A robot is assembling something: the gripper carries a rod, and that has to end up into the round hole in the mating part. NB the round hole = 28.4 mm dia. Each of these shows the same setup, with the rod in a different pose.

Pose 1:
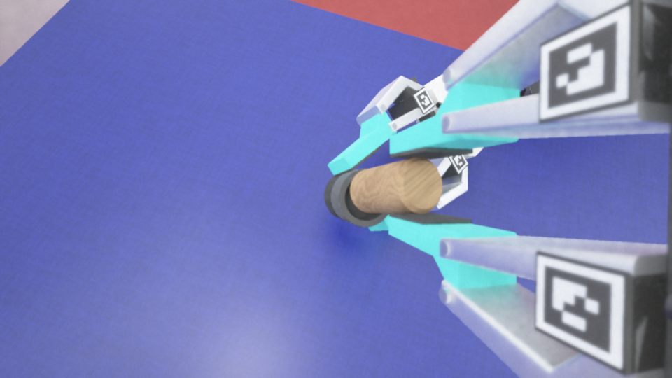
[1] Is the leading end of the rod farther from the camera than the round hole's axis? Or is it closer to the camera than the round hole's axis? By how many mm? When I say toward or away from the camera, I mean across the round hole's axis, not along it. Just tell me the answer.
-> closer, 0.5 mm

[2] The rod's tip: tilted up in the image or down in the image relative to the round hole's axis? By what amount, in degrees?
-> down, 6°

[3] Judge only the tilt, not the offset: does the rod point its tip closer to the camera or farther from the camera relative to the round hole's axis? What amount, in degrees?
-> closer, 8°

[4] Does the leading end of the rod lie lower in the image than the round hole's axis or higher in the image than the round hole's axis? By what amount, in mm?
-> higher, 4.1 mm

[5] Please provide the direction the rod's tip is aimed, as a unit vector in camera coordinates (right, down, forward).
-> [-0.40, 0.07, 0.91]

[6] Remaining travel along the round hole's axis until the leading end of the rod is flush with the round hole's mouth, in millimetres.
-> 2.1 mm

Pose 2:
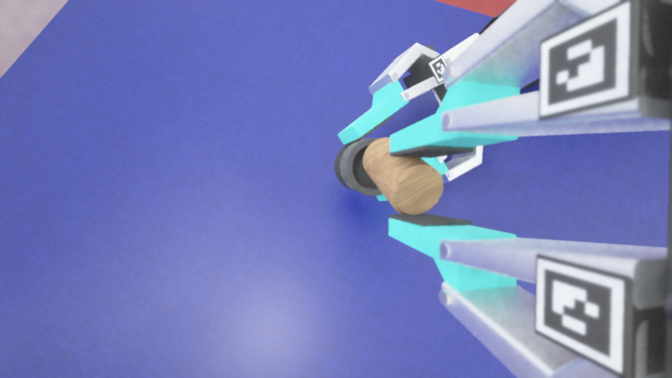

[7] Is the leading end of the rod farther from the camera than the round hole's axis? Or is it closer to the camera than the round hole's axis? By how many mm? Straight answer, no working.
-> farther, 3.5 mm

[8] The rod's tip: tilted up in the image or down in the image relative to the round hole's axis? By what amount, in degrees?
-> up, 19°

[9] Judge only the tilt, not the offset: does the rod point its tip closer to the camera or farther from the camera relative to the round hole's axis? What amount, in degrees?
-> closer, 1°

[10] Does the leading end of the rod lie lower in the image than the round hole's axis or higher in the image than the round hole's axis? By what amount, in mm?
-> higher, 5.9 mm

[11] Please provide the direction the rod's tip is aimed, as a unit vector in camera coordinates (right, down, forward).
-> [-0.17, -0.42, 0.89]

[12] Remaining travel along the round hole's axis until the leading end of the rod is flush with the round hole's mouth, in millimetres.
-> 5.0 mm

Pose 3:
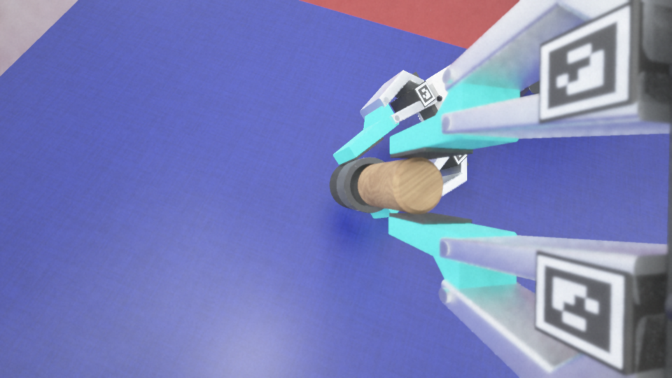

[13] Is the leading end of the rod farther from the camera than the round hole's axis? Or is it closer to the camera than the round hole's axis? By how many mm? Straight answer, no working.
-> 0.0 mm

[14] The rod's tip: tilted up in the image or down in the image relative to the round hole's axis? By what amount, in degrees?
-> 0°

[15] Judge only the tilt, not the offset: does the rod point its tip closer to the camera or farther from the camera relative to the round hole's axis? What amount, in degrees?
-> 0°

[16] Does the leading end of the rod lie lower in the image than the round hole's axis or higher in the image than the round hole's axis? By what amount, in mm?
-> 0.0 mm

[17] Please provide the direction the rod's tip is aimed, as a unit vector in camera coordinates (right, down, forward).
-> [-0.25, -0.01, 0.97]

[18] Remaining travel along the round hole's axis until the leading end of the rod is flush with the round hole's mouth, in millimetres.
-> 9.8 mm

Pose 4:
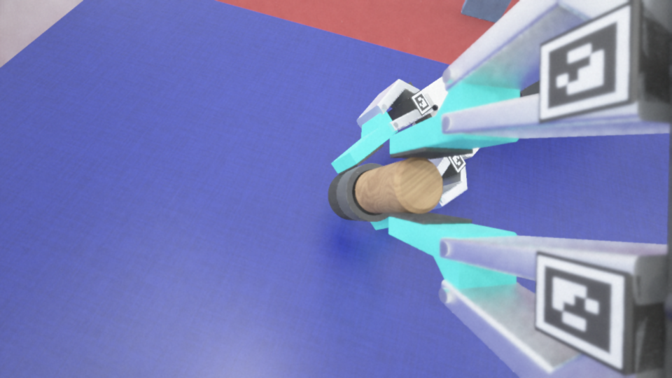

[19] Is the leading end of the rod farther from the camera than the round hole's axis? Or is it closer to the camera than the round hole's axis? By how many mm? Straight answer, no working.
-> farther, 0.2 mm

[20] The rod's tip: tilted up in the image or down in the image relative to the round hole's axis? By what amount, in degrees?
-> 0°

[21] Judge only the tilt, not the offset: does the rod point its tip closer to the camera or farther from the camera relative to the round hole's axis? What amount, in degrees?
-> 0°

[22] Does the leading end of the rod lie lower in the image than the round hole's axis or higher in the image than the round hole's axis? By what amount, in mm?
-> higher, 0.5 mm

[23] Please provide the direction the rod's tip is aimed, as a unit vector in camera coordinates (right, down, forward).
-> [-0.30, 0.08, 0.95]

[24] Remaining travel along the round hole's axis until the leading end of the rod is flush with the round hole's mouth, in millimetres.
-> 0.1 mm

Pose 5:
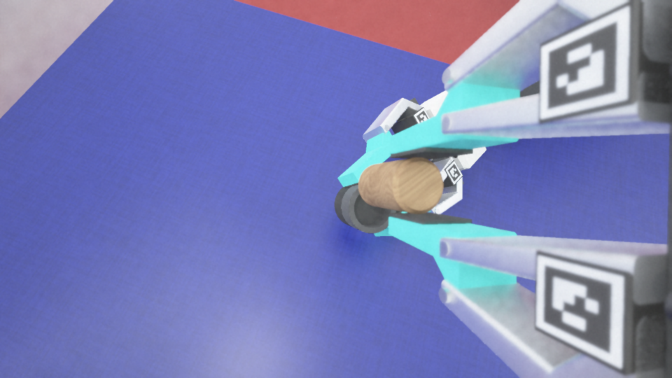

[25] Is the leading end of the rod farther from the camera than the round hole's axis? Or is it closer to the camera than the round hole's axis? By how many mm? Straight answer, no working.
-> closer, 9.7 mm

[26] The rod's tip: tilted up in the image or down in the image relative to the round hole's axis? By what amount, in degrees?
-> 0°

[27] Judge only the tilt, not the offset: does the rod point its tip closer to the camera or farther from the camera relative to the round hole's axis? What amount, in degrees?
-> 0°

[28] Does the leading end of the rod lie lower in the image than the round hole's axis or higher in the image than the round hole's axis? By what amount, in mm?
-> higher, 15.2 mm

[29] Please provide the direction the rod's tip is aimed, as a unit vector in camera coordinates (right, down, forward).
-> [-0.25, -0.01, 0.97]

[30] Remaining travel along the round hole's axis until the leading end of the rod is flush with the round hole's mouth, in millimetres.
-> 25.6 mm

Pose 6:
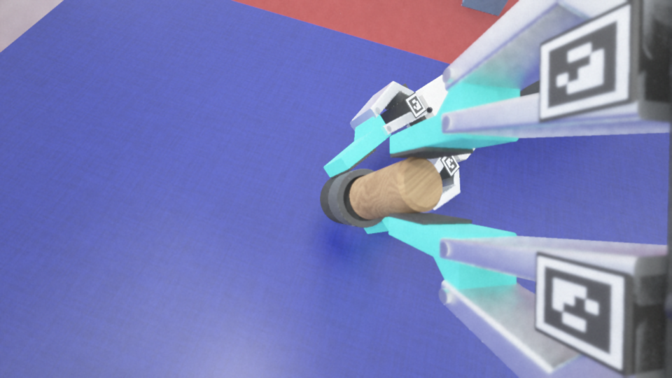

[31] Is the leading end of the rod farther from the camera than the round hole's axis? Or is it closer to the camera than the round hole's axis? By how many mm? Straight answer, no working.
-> farther, 0.6 mm

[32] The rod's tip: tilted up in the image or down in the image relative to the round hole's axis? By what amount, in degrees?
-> down, 7°

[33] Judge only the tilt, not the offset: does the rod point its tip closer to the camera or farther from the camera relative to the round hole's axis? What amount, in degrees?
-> closer, 7°

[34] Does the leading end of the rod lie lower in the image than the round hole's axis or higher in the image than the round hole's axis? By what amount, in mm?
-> 0.0 mm

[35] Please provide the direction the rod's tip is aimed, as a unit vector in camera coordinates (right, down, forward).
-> [-0.41, 0.17, 0.90]

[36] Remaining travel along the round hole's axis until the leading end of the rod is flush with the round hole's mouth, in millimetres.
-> 2.0 mm

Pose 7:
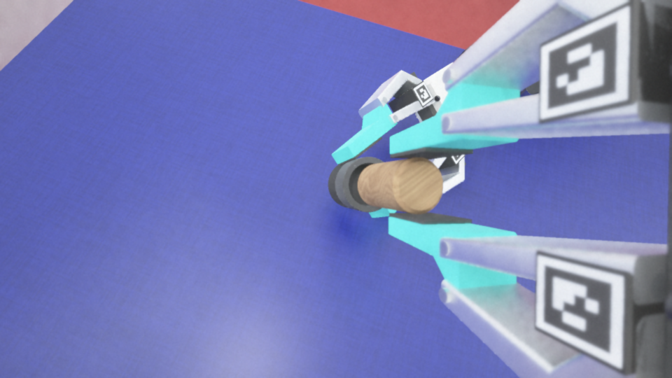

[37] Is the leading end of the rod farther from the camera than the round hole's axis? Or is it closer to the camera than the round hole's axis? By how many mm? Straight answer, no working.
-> farther, 0.3 mm

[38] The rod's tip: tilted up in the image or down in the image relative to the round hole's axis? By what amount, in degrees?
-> 0°

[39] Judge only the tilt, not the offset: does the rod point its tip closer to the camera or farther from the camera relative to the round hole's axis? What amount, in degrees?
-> 0°

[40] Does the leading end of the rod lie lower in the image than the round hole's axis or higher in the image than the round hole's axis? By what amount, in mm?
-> lower, 0.4 mm

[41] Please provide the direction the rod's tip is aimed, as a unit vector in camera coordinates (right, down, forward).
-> [-0.26, -0.01, 0.97]

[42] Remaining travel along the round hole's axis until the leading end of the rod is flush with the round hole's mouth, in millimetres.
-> 10.9 mm

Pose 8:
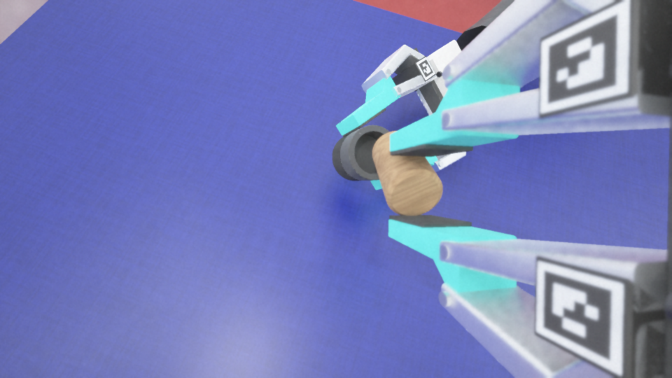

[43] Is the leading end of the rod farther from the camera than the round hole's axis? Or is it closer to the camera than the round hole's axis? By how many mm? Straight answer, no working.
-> farther, 3.7 mm

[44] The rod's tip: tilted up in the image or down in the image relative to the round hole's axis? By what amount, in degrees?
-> up, 27°

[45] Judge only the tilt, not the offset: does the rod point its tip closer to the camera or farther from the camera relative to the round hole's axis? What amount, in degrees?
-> farther, 22°

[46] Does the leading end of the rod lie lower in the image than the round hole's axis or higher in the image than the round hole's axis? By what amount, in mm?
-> lower, 1.3 mm

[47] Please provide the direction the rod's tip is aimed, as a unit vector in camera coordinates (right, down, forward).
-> [-0.02, -0.53, 0.85]

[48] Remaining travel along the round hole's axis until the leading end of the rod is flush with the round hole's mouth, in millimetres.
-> 18.6 mm
